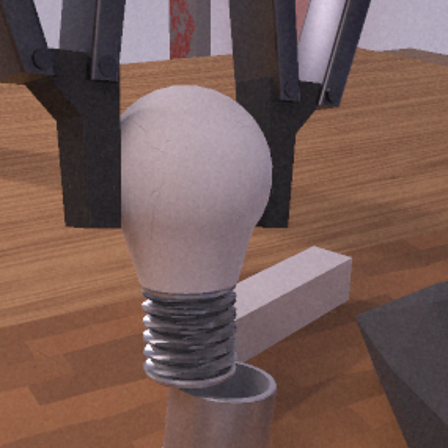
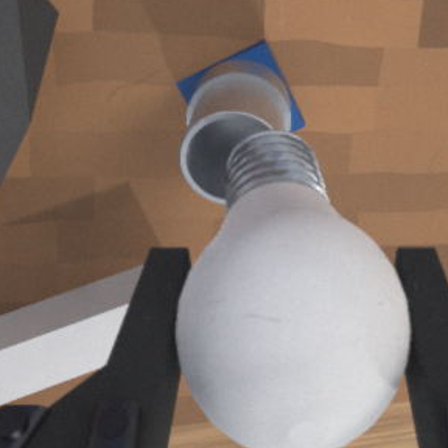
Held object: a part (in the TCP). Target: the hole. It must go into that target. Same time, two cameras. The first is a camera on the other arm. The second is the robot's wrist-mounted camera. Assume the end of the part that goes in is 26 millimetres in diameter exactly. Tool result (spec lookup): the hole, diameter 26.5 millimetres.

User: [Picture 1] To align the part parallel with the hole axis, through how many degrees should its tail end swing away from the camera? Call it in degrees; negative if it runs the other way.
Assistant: -1

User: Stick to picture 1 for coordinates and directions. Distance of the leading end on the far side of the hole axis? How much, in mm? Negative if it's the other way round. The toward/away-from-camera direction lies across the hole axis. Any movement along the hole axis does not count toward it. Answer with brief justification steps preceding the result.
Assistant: Picture 1: leading end at (190, 372), hole at (223, 378)
Picture 2: leading end at (271, 167), hole at (232, 160)
Let g be the gap along the axis, d the offset away from picture 1's camera, and s the offset to the right in picture 1
s ≈ -9.3 mm
In picture 1 it looks 0.8 mm out along the axis: 0.92 g + 0.39 d + 0.01 s = 0.8
In picture 2 it looks 0.2 mm out along the axis: 0.48 g + 0.8 d - 0.37 s = 0.2
Solving: g = 3.6 mm, d = -6.2 mm
Final answer: -6.2

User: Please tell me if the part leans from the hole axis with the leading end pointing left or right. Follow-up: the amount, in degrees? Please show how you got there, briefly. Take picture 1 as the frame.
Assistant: Leading end at (190, 372)
50 mm back along its center line: (187, 189)
If it were straight, that would be at (208, 191)
The difference has a component of 21.8 px left
At about 3.92 px/mm, that's 21.8 / 3.92 = 5.6 mm
Its tail end leans asin(5.6 / 50) = 6° that way, so its leading end points right
Final answer: Right, 6 degrees
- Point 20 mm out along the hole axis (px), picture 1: (231, 311)
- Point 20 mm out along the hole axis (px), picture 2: (226, 198)
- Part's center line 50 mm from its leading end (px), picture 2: (290, 306)
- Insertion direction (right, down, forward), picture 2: [-0.02, -0.38, 0.92]
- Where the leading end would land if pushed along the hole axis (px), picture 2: (271, 161)
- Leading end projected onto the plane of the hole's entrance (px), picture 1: (189, 383)

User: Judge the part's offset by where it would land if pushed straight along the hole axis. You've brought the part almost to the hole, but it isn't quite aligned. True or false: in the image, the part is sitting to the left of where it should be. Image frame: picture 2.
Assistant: False
